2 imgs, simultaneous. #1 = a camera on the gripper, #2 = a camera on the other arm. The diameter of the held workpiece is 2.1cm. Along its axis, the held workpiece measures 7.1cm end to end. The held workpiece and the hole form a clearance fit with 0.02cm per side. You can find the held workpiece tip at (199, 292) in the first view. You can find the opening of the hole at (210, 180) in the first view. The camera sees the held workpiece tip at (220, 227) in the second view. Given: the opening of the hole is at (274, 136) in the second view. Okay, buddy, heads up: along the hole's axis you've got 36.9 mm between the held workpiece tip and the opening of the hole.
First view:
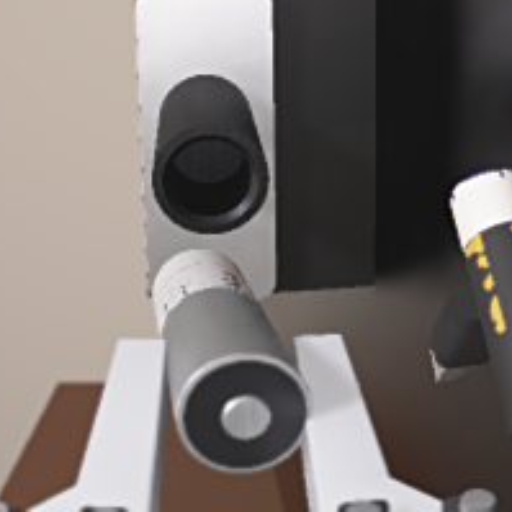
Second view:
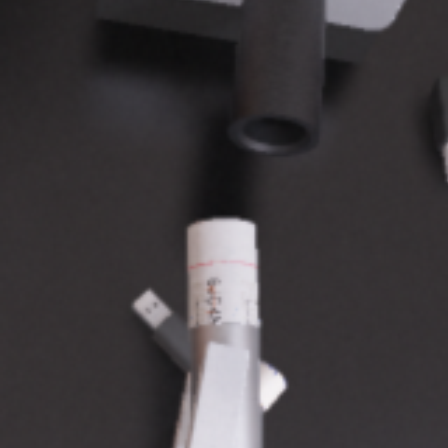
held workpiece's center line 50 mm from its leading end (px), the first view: (228, 370)
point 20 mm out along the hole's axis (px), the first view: (212, 206)
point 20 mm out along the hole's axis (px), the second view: (269, 190)
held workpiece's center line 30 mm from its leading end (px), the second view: (223, 322)
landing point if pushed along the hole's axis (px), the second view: (232, 123)
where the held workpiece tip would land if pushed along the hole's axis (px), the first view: (197, 233)
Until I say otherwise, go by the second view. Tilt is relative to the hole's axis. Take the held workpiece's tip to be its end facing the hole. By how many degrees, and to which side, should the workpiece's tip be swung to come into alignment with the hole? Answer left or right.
8 degrees, right
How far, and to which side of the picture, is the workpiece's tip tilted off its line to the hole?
8° to the left
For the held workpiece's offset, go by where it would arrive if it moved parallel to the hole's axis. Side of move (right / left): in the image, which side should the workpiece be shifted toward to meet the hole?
Right
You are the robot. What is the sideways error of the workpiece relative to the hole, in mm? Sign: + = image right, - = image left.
-14 mm
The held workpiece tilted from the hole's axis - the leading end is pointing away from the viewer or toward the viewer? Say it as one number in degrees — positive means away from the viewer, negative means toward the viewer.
-6
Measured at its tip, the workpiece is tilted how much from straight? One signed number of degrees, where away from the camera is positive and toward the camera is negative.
-6°
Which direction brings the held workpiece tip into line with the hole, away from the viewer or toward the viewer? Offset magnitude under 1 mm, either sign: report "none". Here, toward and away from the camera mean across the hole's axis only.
away
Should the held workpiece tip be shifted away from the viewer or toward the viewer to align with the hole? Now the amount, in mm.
away, 6 mm
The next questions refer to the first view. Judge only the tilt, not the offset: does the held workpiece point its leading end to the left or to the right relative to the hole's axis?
left
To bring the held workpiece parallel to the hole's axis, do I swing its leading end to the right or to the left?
right
